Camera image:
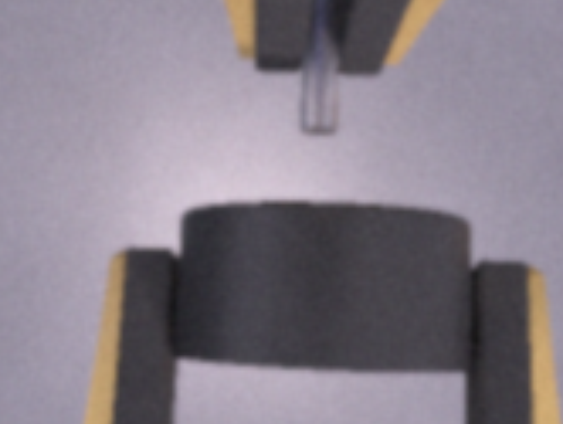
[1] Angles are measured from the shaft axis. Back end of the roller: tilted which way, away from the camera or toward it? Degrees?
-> Away from the camera, 4°
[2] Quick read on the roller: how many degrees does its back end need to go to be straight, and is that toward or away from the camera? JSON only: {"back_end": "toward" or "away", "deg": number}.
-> {"back_end": "toward", "deg": 4}
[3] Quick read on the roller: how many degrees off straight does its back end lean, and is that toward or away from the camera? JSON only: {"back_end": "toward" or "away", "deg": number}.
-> {"back_end": "away", "deg": 4}
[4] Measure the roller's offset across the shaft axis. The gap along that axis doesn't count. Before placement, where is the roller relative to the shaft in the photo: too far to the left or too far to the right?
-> It's too far to the right.
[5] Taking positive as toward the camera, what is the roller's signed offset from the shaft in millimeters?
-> -10.2 mm
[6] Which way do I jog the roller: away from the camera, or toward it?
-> toward
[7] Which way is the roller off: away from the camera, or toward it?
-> away
